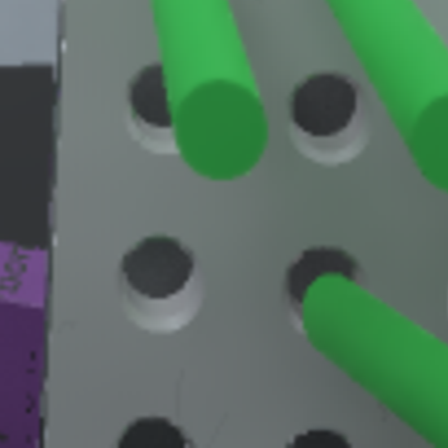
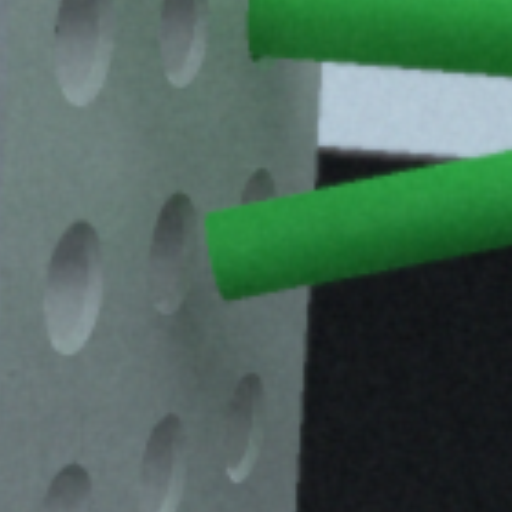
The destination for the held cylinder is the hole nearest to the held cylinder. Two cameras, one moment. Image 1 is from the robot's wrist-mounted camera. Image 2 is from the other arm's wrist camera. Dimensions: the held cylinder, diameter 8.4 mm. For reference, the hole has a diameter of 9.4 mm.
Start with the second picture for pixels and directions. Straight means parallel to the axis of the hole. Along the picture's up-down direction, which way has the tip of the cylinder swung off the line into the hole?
Downward
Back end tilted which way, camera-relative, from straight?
Away from the camera.
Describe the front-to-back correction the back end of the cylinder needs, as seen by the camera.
Leaning toward the camera
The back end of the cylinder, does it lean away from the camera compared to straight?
Yes
